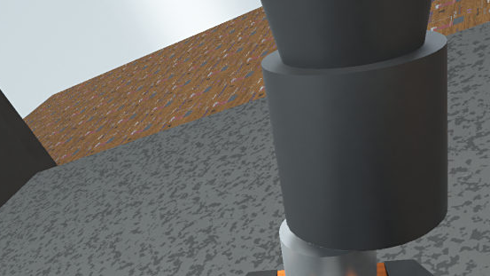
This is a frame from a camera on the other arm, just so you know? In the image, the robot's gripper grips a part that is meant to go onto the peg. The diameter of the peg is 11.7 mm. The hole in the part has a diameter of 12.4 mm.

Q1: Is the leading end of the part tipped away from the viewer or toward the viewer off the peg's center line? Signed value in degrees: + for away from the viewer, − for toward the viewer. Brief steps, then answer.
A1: Leading end at [365, 210]
20 mm back along its center line: [350, 33]
If it were straight, that would be at [358, 37]
The difference has a component of 5.5 px away from the viewer
At about 2.97 px/mm, that's 5.5 / 2.97 = 1.9 mm
Its back end leans asin(1.9 / 20) = 5° that way, so its leading end points toward the viewer
Answer: -5
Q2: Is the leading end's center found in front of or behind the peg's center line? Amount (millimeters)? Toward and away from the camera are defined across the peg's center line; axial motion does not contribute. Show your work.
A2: Leading end at [365, 210], peg at [327, 227]
Gap along the axis ≈ 2.2 mm
Pushed straight on, it lands at [365, 226]
Its miss has a component of 1.1 px toward the viewer
Scale that way ≈ 4.69 px/mm
Offset = 1.1 / 4.69 = 0.2 mm
Answer: 0.2 mm in front
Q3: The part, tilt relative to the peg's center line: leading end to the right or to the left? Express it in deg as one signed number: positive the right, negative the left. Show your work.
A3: Leading end at [365, 210]
20 mm back along its center line: [350, 33]
If it were straight, that would be at [358, 37]
The difference has a component of 7.9 px to the left
At about 10.24 px/mm, that's 7.9 / 10.24 = 0.8 mm
Its back end leans asin(0.8 / 20) = 2° that way, so its leading end points to the right
Answer: 2
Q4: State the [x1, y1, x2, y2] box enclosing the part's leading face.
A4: [286, 177, 447, 252]
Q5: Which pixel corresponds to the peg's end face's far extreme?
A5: [326, 202]
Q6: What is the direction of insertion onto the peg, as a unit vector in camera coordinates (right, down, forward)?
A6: [0.11, 0.81, 0.57]
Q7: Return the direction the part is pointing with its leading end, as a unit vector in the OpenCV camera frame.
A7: [0.15, 0.86, 0.49]
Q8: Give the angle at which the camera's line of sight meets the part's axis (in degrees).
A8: 63
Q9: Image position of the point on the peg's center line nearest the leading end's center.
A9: [325, 212]
